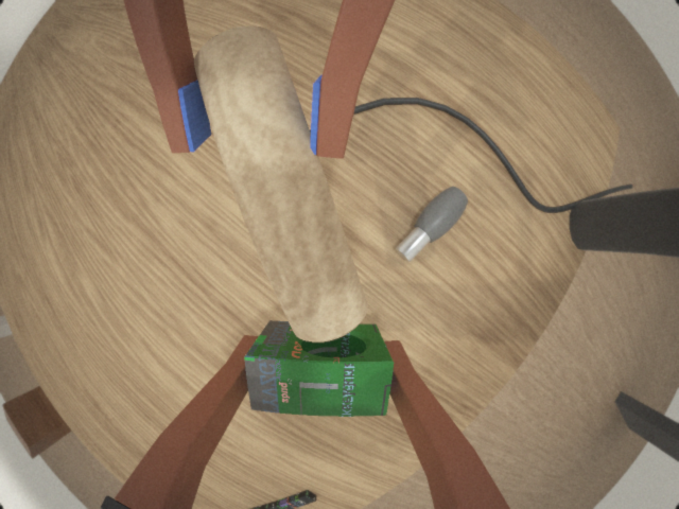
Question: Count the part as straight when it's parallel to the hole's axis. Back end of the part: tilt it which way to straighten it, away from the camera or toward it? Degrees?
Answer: Away from the camera, 14°
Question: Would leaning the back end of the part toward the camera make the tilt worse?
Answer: Yes
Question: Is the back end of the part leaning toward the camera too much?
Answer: Yes
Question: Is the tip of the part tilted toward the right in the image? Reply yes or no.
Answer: yes
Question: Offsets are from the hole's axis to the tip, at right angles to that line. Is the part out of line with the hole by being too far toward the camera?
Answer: Yes
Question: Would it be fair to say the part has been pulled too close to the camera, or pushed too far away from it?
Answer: pulled
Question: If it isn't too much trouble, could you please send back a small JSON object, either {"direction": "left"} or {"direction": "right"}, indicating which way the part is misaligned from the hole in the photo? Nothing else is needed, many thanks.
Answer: {"direction": "left"}
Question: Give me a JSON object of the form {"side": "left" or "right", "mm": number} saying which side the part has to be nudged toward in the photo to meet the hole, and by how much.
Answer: {"side": "right", "mm": 1}
